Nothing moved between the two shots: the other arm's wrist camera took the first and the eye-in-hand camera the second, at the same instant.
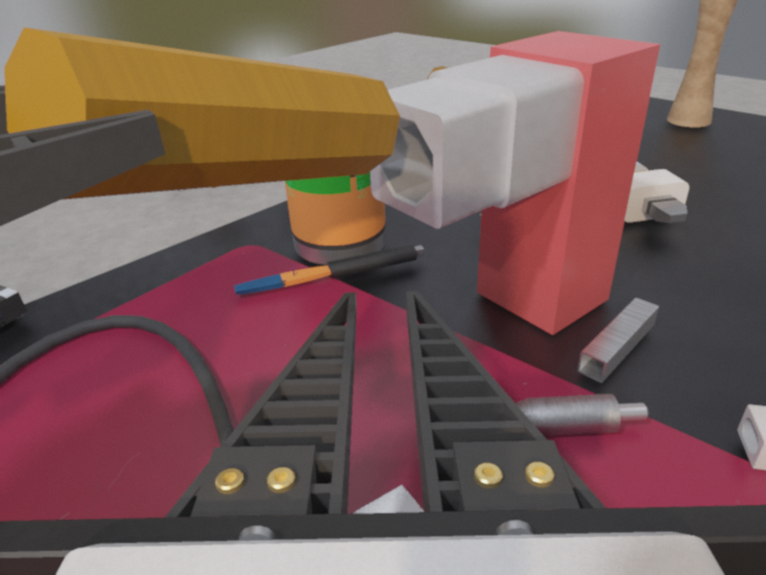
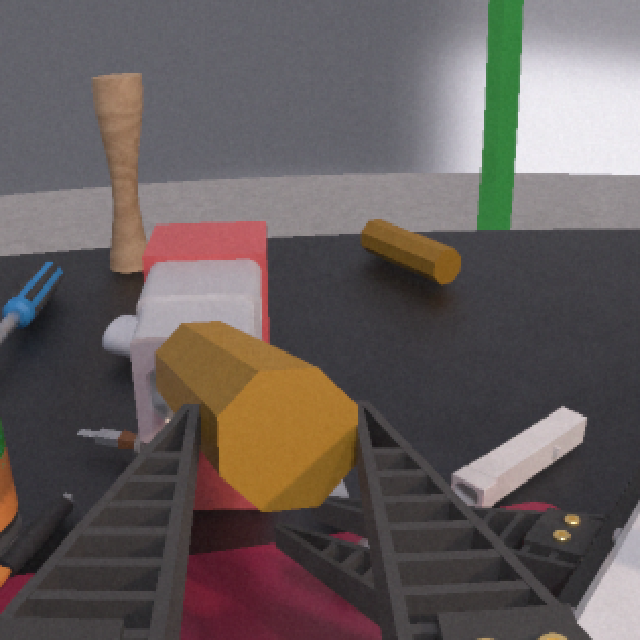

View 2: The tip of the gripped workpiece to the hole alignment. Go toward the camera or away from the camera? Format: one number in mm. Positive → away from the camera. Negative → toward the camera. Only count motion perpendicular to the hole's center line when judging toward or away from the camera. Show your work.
View 2: tip at [202, 368], hole at [193, 391]
View 1: tip at [359, 124], hole at [403, 161]
Let g be the gap along the axis, d the offset away from view 2's camera, and s the offset to the right in view 2
s ≈ 1.3 mm
In view 2 it looks -6.3 mm out along the axis: 0.47 g + 0.88 d - 0.01 s = -6.3
In view 1 it looks 8.2 mm out along the axis: 0.8 g + 0.36 d - 0.47 s = 8.2
Solving: g = 18.7 mm, d = -17.1 mm
Answer: 17.1
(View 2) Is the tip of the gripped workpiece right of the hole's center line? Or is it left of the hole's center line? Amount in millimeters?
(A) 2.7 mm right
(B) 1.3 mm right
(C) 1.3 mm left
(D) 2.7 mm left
B
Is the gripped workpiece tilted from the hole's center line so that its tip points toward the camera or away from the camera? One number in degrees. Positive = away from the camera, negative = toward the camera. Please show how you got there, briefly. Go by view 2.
Tip at [202, 368]
50 mm back along its center line: [246, 404]
If it were straight, that would be at [186, 474]
The difference has a component of 68.1 px toward the camera
At about 4.12 px/mm, that's 68.1 / 4.12 = 16.5 mm
Its tail end leans asin(16.5 / 50) = 19° that way, so its tip points away from the camera
Answer: 19
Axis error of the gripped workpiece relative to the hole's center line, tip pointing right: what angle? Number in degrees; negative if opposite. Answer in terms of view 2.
-11
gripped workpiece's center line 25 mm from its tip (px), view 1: [295, 122]
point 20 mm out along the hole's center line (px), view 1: [350, 179]
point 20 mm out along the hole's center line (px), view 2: [188, 426]
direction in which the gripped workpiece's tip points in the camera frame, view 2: [-0.27, -0.18, 0.95]
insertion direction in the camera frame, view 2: [-0.01, -0.47, 0.88]
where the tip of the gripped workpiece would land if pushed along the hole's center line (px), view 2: [207, 339]
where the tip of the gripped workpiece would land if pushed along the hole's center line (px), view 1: [412, 109]
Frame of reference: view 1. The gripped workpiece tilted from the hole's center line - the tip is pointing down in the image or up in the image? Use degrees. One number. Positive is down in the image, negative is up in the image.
9
